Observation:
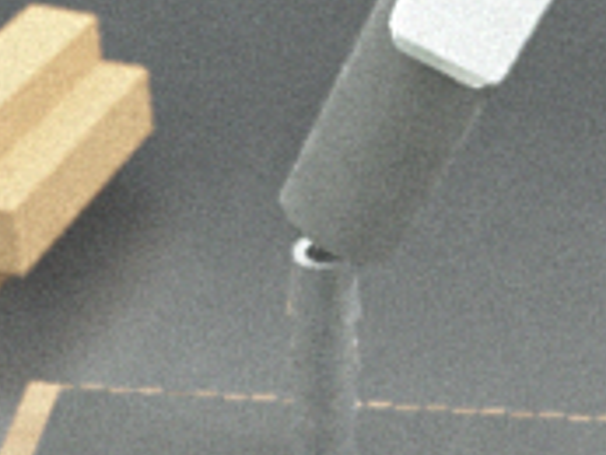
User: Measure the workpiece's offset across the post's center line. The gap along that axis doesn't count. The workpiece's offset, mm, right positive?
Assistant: 1.3 mm

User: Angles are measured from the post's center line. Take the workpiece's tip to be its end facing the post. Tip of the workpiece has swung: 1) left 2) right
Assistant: 1
